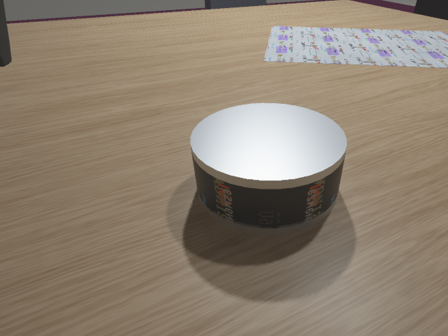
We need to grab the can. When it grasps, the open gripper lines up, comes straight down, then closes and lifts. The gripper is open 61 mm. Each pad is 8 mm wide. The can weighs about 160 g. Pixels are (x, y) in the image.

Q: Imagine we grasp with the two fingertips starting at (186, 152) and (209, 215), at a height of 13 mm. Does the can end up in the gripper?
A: No.
